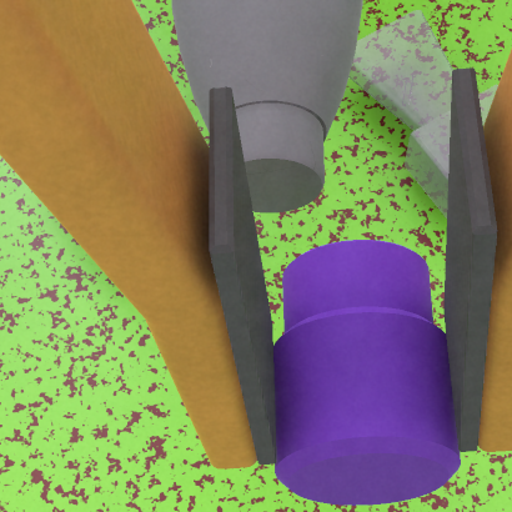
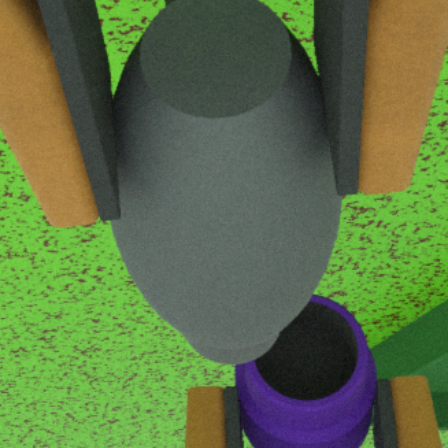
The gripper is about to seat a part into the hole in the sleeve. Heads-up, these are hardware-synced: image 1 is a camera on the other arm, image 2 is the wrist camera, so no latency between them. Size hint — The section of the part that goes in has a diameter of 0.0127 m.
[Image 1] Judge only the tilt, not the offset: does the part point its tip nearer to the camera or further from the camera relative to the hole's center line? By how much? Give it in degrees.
0 degrees
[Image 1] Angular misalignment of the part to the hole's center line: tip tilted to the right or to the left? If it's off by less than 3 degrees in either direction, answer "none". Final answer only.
none
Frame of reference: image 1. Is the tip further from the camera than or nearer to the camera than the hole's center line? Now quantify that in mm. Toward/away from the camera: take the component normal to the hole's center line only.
further, 0.6 mm
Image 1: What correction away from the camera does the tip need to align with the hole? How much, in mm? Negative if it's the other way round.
-0.6
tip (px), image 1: [269, 186]
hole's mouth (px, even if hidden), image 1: [355, 273]
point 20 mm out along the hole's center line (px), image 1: [345, 120]
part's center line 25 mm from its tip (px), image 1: [267, 10]
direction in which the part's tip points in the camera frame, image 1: [0.02, 0.91, -0.42]
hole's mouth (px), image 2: [305, 349]
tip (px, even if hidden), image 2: [231, 317]
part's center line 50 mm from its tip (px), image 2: [219, 120]
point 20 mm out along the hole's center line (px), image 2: [305, 290]
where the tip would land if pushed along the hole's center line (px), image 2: [235, 351]
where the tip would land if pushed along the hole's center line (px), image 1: [272, 279]
